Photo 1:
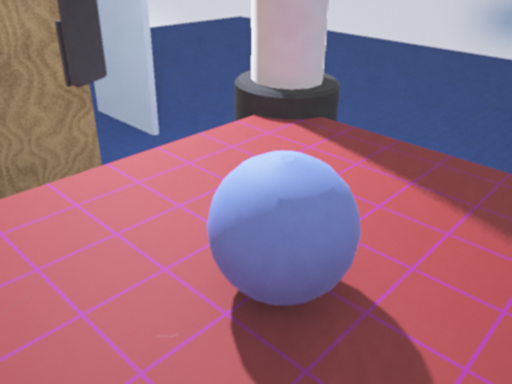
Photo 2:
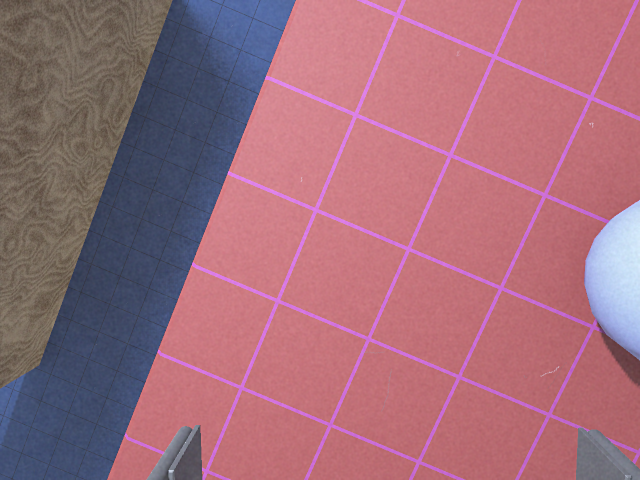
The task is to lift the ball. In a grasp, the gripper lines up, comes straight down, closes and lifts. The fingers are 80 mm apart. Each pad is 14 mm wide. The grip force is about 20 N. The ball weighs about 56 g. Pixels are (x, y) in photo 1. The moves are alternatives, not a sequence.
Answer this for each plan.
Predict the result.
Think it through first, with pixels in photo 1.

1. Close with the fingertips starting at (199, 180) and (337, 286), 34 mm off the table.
Way in: clear.
The fingers overlap it by 21 mm from their tips.
Width at the pads: 52 mm
Once gripped, the pads press on it about 20° from head-on.
Weight: about 56 g
Center of mass: (283, 227), 13 mm horizontally from the middle of where it's gripped
The pads can hold that.
Answer: It's held firmly, and lifts cleanly.

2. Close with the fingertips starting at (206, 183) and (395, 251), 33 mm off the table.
Way in: clear.
The fingers overlap it by 23 mm from their tips.
Width at the pads: 54 mm
Once gripped, the pads press on it about 10° from head-on.
Weight: about 56 g
Center of mass: (283, 227), 2 mm horizontally from the middle of where it's gripped
The pads can hold that.
Answer: It's held firmly, and lifts cleanly.

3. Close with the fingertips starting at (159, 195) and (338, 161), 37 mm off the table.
Way in: clear.
The fingers overlap it by 13 mm from their tips.
They meet a corner or a slope.
That's too steep for friction to hold.
Answer: It slips out as the fingers close.

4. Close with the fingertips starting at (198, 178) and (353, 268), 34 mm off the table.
Way in: clear.
The fingers overlap it by 23 mm from their tips.
Width at the pads: 54 mm
Once gripped, the pads press on it about 10° from head-on.
Weight: about 56 g
Center of mass: (283, 227), 6 mm horizontally from the middle of where it's gripped
The pads can hold that.
Answer: It's held firmly, and lifts cleanly.

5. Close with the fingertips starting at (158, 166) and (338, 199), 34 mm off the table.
Way in: a finger hits the ball at (340, 179).
Answer: A finger hits the ball on the way in.

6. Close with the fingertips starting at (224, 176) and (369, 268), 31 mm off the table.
Way in: clear.
The fingers overlap it by 25 mm from their tips.
Width at the pads: 55 mm
Once gripped, the pads press on it about 10° from head-on.
Weight: about 56 g
Center of mass: (283, 227), 3 mm horizontally from the middle of where it's gripped
The pads can hold that.
Answer: It's held firmly, and lifts cleanly.
